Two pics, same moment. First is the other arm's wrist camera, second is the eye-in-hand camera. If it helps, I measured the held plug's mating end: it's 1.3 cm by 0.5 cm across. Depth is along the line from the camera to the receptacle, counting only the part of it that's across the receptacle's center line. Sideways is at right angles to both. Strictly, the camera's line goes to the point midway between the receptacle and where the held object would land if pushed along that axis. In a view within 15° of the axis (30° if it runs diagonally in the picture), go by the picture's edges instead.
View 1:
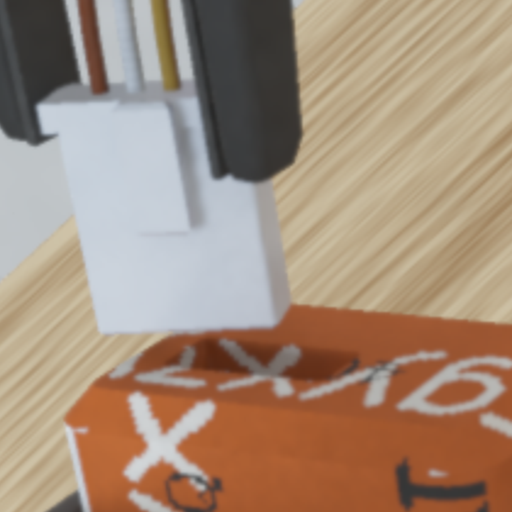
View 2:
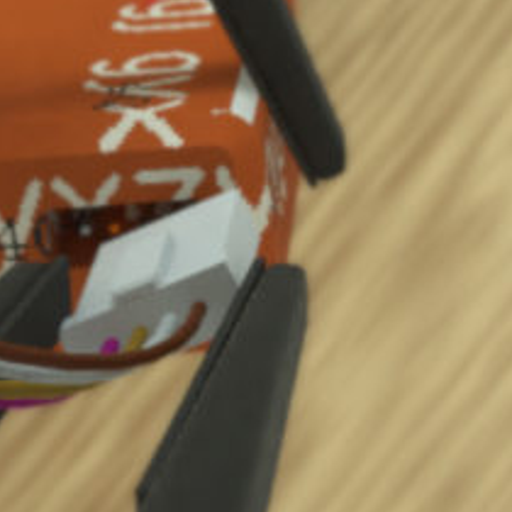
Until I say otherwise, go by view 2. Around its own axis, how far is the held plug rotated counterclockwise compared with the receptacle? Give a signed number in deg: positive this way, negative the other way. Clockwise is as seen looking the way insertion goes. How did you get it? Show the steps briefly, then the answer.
Across its leading end, its midline runs from (111, 269) to (249, 211)
Matched to the receptacle, that would run from (103, 246) to (256, 235)
So it's rolled about 20° counterclockwise
=> 20

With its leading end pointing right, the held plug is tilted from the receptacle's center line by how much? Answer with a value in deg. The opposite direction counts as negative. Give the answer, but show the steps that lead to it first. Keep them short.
Leading end at (180, 240)
10 mm back along its center line: (166, 288)
If it were straight, that would be at (166, 288)
The difference has a component of 0.0 px left
At about 12.56 px/mm, that's 0.0 / 12.56 = 0.0 mm
Its tail end leans asin(0.0 / 10) = 0° that way
=> 0

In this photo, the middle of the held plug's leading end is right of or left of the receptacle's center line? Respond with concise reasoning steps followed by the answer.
Leading end at (180, 240), receptacle at (126, 234)
Gap along the axis ≈ 2.6 mm
Pushed straight in, it lands at (183, 228)
Its miss has a component of 52.9 px right
Scale that way ≈ 11.72 px/mm
Offset = 52.9 / 11.72 = 4.5 mm
=> Right

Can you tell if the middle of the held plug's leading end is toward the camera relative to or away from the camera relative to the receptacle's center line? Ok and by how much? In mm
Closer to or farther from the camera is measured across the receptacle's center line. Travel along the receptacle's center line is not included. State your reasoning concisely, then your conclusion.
View 2: leading end at (180, 240), receptacle at (126, 234)
View 1: leading end at (197, 320), receptacle at (262, 358)
Let g be the gap along the axis, d the offset away from view 2's camera, and s the offset to the right in view 2
s ≈ 4.5 mm
In view 2 it looks -0.9 mm out along the axis: 0.41 g + 0.91 d - 0.03 s = -0.9
In view 1 it looks 3.5 mm out along the axis: 0.93 g + 0.18 d + 0.31 s = 3.5
Solving: g = 2.7 mm, d = -2.0 mm
=> Toward, 2.0 mm

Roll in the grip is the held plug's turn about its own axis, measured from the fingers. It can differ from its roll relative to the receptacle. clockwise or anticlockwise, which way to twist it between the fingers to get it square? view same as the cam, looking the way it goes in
clockwise
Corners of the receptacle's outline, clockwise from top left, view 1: (159, 365), (205, 336), (364, 352), (322, 382)
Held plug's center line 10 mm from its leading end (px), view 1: (173, 188)
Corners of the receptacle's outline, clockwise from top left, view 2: (41, 209), (202, 198), (209, 258), (51, 270)
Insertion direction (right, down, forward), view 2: [-0.07, -0.35, 0.93]
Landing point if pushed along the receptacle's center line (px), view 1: (203, 353)
